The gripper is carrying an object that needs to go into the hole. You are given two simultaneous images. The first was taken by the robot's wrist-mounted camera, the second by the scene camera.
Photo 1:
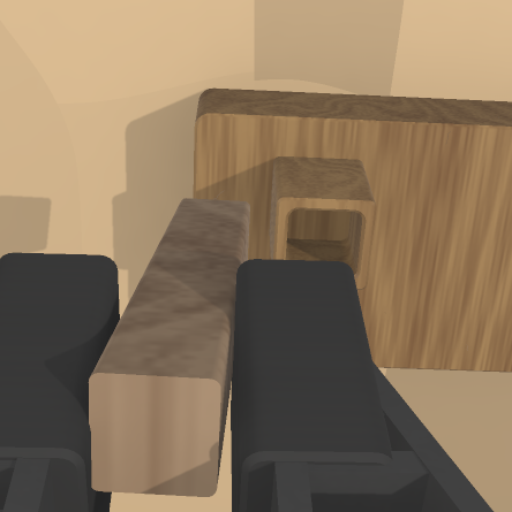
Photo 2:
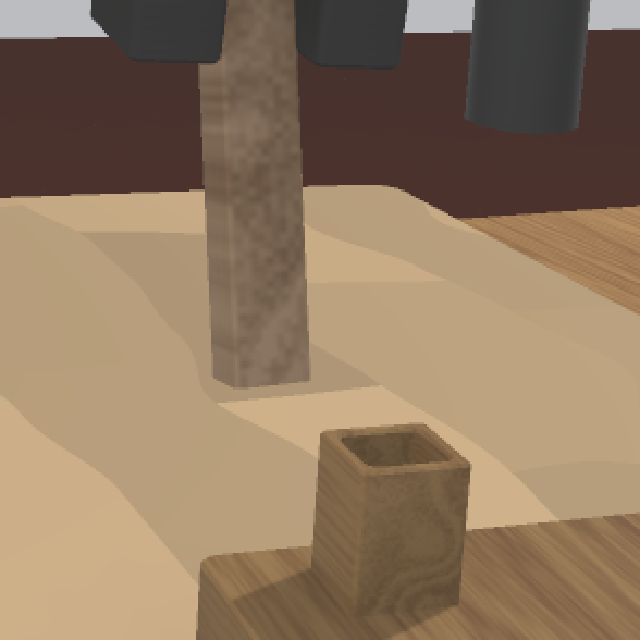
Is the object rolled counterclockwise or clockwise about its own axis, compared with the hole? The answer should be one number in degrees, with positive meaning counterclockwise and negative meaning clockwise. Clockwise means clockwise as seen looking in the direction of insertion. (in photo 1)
0

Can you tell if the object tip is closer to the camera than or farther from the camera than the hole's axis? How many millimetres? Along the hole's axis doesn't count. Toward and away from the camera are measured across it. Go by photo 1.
Closer, 7 mm

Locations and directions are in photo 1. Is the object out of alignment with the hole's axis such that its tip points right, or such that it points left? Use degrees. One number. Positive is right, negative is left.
+1

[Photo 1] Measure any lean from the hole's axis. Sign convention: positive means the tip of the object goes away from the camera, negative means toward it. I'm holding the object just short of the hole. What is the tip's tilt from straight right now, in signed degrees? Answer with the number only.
11
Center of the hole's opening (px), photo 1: (323, 245)
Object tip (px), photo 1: (214, 233)
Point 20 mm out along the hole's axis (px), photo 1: (334, 308)
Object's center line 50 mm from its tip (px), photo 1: (175, 362)
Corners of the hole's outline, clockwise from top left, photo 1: (289, 210), (363, 213), (356, 280), (284, 277)
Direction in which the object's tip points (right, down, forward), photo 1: [0.02, -0.31, 0.95]
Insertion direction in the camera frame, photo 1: [-0.01, -0.47, 0.88]
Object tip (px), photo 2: (261, 379)
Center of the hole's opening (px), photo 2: (394, 446)
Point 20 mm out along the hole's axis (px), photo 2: (407, 290)
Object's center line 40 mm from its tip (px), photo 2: (246, 49)
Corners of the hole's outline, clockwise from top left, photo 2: (337, 433), (417, 427), (454, 459), (370, 466)
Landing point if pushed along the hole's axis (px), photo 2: (257, 441)
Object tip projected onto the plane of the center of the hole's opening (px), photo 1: (215, 211)
